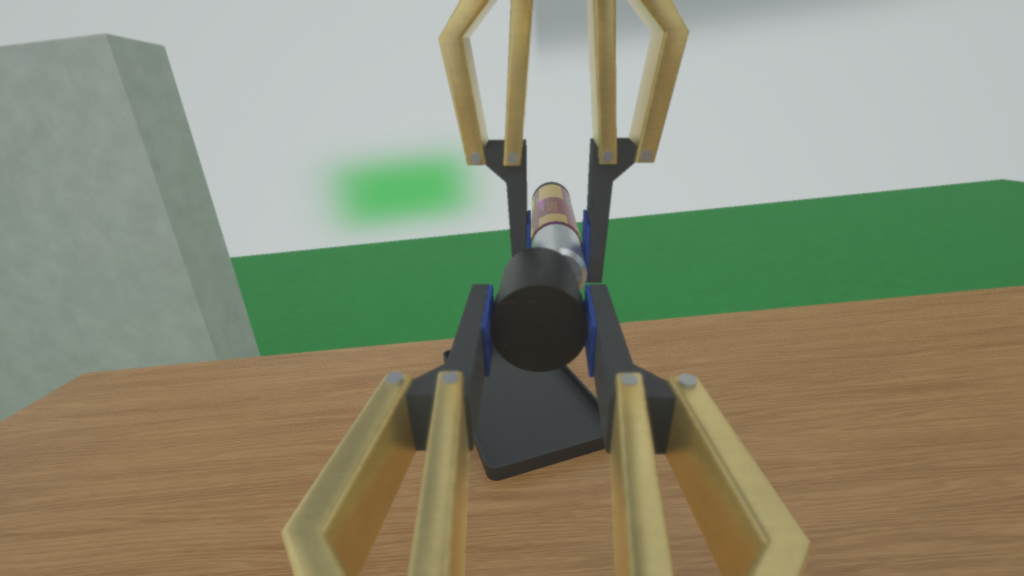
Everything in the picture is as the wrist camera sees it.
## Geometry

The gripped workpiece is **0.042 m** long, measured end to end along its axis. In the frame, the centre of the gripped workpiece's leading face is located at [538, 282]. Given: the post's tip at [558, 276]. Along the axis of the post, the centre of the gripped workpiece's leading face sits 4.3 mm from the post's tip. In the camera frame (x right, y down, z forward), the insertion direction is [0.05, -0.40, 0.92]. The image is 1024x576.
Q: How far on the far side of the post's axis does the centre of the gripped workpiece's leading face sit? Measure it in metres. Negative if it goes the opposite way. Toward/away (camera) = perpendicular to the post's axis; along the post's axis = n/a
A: +0.0005
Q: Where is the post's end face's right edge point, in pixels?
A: [582, 275]
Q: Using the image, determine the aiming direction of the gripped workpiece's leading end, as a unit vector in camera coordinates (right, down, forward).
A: [0.05, -0.40, 0.92]
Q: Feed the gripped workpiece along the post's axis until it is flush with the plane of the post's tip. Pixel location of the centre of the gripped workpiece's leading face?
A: [538, 278]
